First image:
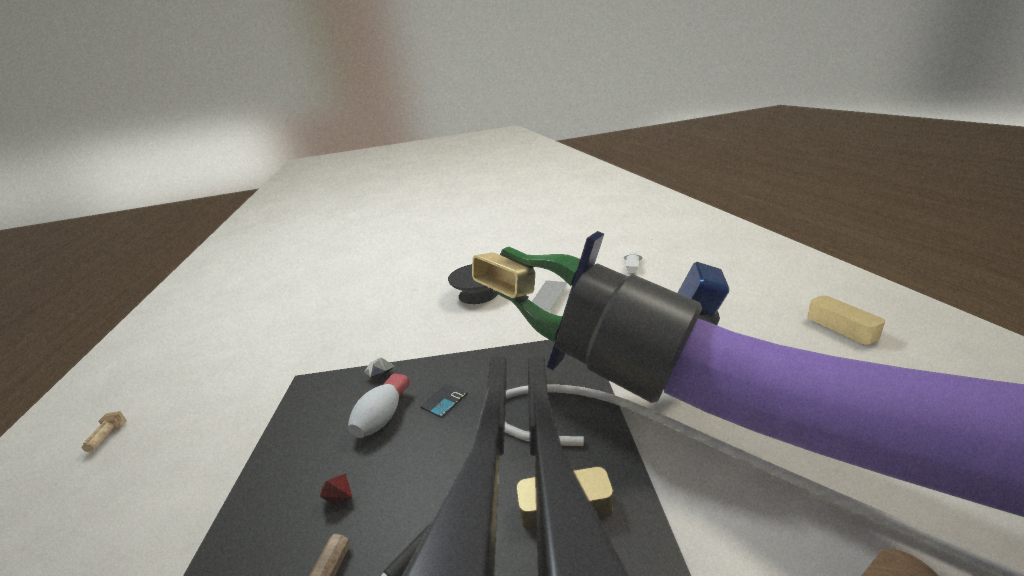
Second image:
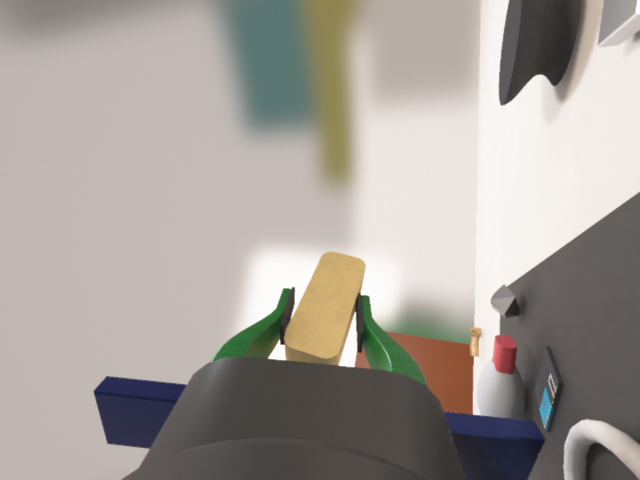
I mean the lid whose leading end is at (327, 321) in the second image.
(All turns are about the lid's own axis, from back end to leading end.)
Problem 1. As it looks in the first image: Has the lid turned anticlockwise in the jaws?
yes

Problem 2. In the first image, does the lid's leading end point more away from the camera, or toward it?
toward

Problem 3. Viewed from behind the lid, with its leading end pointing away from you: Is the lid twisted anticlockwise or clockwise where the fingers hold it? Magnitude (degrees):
clockwise, 13°

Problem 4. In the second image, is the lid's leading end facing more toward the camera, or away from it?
away

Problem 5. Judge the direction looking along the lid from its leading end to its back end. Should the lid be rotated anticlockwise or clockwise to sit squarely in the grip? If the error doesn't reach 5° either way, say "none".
clockwise

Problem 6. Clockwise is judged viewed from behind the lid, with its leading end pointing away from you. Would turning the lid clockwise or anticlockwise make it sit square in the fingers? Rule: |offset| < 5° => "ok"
anticlockwise
